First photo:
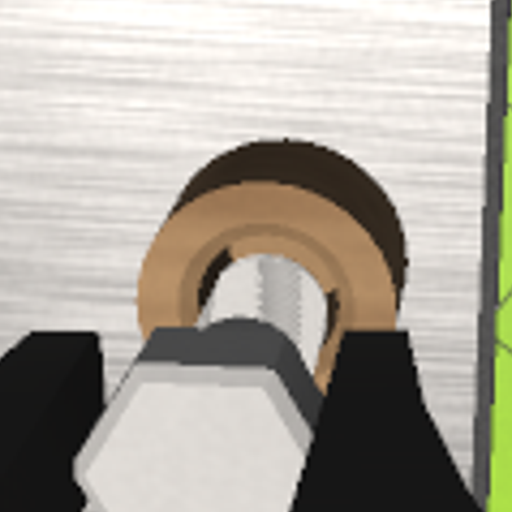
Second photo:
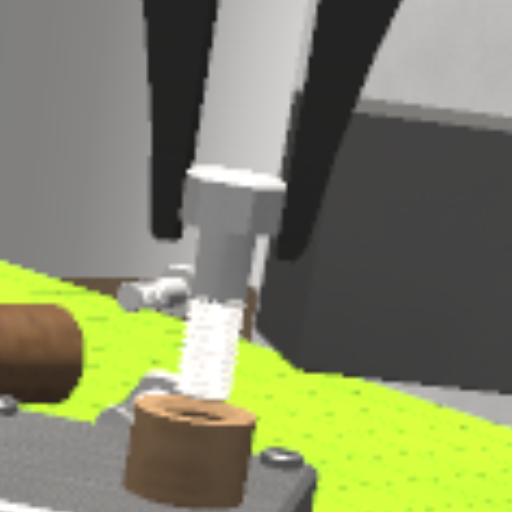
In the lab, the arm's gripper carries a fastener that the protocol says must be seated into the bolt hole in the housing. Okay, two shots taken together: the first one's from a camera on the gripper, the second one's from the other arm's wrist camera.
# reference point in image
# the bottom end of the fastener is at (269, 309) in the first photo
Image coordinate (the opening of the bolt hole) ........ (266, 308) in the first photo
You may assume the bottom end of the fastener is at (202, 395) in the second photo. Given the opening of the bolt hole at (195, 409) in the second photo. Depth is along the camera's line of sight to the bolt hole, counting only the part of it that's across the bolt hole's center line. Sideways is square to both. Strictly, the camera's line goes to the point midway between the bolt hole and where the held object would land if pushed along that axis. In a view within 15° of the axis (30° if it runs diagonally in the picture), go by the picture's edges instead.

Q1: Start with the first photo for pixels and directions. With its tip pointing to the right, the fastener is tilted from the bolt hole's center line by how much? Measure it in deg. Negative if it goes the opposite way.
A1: 0.0

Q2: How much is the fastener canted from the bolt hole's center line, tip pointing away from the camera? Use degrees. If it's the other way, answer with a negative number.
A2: +0.2

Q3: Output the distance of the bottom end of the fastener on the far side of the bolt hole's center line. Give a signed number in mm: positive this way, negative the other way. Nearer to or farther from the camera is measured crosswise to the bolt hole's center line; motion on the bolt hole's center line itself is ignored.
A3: -0.7
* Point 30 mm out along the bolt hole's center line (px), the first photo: (200, 477)
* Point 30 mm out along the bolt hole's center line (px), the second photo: (231, 190)
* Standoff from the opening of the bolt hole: 2.0 mm
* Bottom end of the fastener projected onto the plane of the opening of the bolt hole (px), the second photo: (199, 409)
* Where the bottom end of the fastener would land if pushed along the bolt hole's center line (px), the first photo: (273, 300)

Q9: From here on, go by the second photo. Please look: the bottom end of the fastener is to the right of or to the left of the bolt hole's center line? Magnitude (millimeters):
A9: 0.5 mm right
